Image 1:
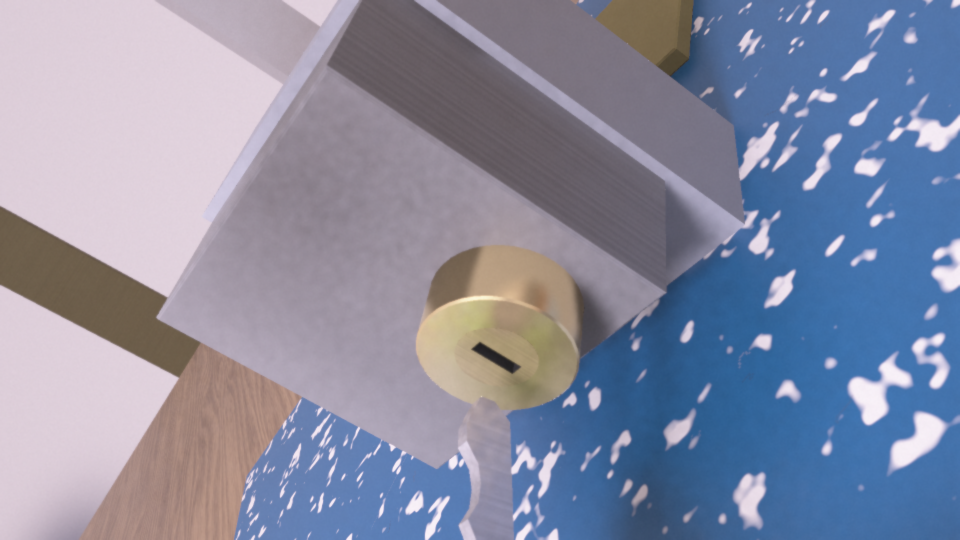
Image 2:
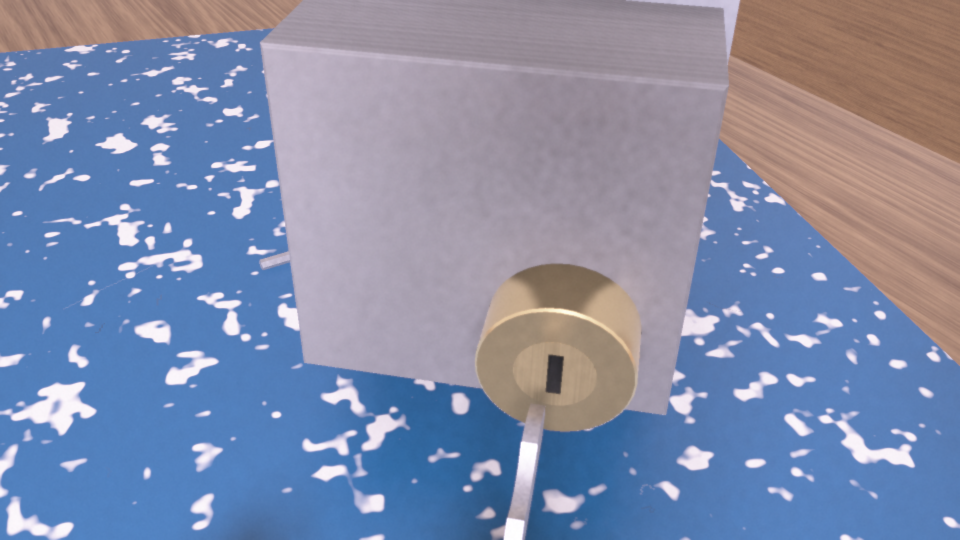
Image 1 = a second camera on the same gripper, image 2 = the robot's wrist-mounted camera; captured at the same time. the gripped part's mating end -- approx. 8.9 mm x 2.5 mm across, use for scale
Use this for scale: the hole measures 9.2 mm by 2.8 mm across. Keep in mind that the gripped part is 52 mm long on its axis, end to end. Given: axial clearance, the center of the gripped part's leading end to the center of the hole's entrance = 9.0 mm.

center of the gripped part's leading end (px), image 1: [483, 402]
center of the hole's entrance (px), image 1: [496, 357]
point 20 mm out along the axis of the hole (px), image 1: [479, 450]
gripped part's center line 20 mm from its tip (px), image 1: [485, 511]
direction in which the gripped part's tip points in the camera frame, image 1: [-0.01, -0.74, 0.67]
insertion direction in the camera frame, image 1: [0.15, -0.66, 0.74]
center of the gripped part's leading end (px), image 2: [537, 409]
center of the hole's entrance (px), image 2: [554, 374]
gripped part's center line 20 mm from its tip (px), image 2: [518, 515]
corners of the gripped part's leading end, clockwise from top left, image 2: [530, 403], [545, 405], [544, 414], [530, 412]
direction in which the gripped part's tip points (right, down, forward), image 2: [0.19, -0.72, 0.67]
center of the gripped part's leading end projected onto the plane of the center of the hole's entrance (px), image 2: [544, 373]
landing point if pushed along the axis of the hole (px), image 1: [491, 363]

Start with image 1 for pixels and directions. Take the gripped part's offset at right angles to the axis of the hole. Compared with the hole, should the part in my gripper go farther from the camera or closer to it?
It should go closer to the camera.

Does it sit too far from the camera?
Yes.

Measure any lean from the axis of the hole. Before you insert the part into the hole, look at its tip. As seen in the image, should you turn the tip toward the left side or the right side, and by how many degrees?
The right side, 9 degrees

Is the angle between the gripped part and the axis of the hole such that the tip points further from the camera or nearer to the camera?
nearer

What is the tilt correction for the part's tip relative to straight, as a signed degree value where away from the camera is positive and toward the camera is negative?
+5°
